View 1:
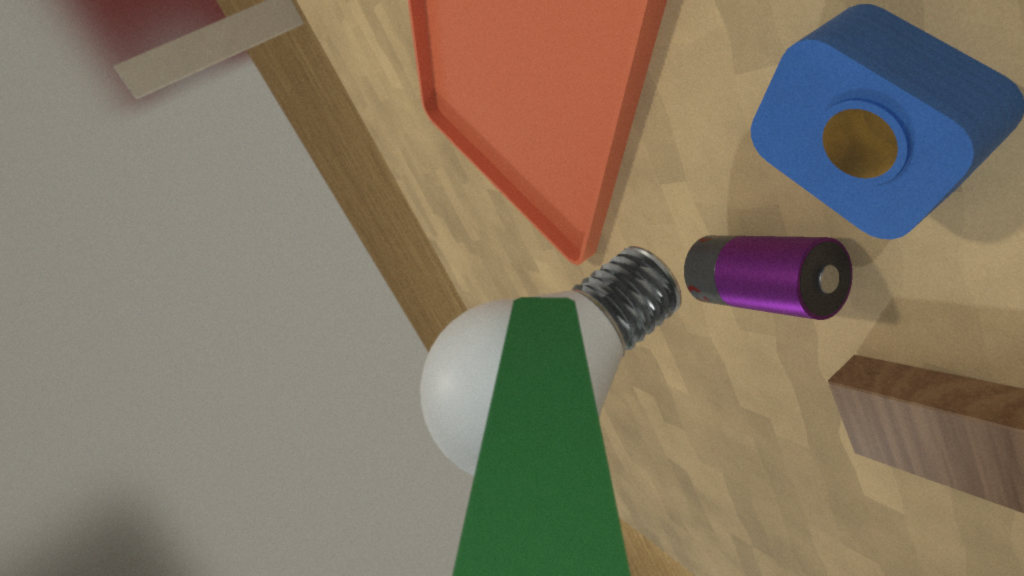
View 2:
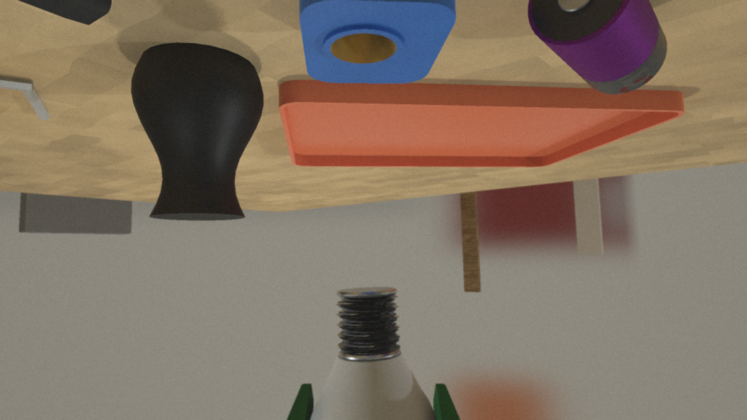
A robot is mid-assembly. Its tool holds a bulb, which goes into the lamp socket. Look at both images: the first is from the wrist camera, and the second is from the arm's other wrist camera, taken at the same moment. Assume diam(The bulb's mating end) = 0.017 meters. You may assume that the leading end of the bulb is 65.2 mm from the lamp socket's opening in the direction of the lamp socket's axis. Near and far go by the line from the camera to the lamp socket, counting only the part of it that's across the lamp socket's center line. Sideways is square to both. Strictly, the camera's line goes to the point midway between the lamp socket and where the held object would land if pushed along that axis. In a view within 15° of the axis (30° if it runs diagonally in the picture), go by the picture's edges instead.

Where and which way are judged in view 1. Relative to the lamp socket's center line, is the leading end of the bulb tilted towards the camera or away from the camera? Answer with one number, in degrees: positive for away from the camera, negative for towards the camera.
-1
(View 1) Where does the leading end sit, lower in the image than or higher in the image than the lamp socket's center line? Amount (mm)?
Higher, 4.6 mm
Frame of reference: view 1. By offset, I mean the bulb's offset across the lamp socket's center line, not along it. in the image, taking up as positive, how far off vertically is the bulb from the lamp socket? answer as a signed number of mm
+4.6 mm
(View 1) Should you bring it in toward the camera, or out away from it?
In toward the camera
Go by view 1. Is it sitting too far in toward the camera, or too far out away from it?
Too far out away from it
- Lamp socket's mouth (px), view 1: [858, 144]
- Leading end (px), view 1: [652, 278]
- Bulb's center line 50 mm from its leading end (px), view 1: [458, 431]
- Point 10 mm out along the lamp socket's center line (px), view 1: [832, 164]
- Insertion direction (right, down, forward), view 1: [0.78, -0.54, 0.32]
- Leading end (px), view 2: [366, 289]
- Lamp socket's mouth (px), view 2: [363, 49]
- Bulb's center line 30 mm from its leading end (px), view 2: [372, 404]
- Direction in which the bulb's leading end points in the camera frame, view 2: [-0.05, -0.99, 0.10]
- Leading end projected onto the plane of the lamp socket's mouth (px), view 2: [361, 57]
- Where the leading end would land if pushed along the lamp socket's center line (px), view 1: [841, 132]
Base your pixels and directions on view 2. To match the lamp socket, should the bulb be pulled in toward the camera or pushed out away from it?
Pulled in
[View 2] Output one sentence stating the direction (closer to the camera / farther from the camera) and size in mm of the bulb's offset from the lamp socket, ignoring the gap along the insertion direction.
The bulb is 4.7 mm farther from the camera.
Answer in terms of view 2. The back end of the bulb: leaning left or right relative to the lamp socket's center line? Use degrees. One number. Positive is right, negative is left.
1
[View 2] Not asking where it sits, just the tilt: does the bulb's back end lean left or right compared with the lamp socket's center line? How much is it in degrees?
Right, 1°
